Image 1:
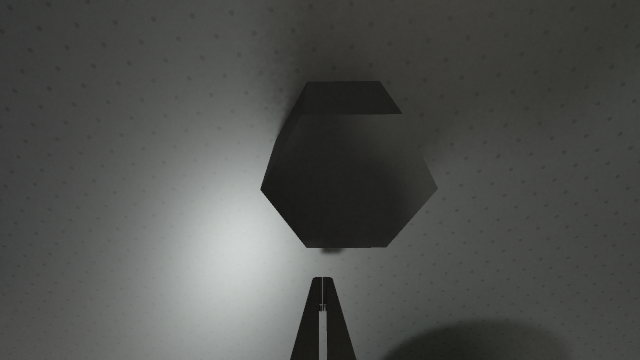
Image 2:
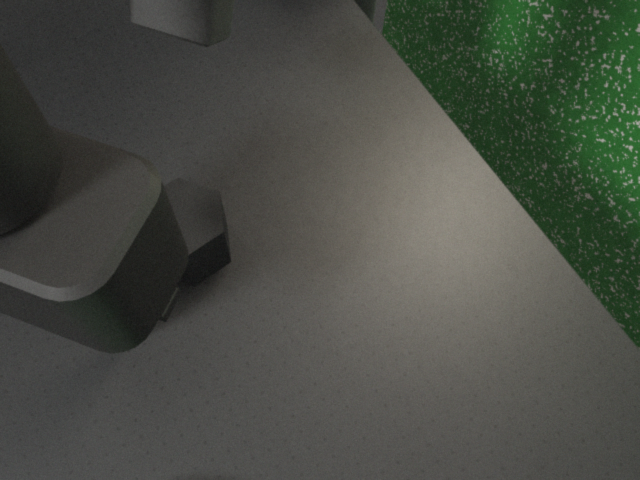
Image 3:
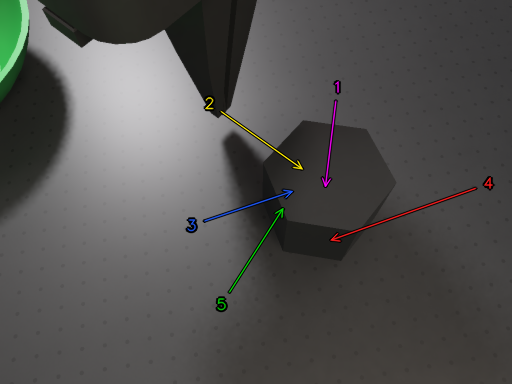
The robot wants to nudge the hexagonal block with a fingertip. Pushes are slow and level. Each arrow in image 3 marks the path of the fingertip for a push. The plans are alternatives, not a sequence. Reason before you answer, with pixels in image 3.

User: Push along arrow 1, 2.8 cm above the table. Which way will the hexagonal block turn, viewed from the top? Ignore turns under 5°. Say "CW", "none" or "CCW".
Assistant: Center of mass: (322, 192)
Path: (335, 100) to (325, 186)
The line of the push goes through the center of mass.
That leaves almost no lever to turn it.
Answer: none

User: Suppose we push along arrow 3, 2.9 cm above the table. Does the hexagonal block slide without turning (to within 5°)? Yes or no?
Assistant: Center of mass: (322, 192)
Path: (204, 220) to (292, 191)
The line of the push goes through the center of mass.
That leaves almost no lever to turn it.
Answer: Yes
